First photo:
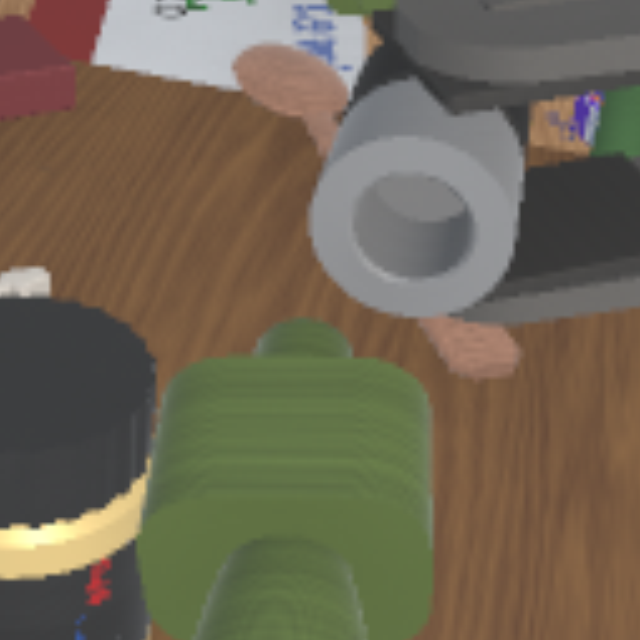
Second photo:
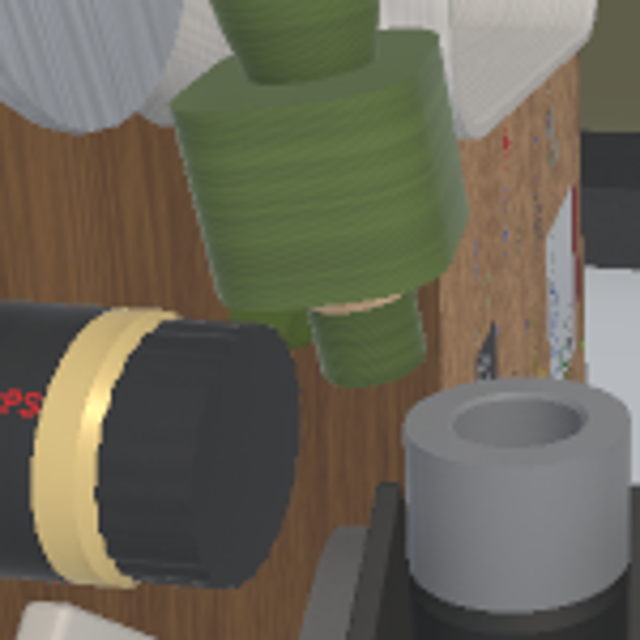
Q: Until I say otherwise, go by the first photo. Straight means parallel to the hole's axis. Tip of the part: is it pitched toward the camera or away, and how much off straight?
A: Toward, 5°
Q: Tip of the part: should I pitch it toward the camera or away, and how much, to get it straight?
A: Away, 5°
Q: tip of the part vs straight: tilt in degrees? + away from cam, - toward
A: -5°
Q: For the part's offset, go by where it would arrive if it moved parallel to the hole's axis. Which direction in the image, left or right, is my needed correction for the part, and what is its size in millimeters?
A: Right, 7 mm
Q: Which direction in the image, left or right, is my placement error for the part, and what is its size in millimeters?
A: Left, 7 mm
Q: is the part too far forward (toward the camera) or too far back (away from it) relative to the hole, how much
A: too far back, 16 mm
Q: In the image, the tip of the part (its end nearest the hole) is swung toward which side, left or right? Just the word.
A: left
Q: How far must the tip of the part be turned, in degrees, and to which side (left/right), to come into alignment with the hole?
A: 9 degrees, right
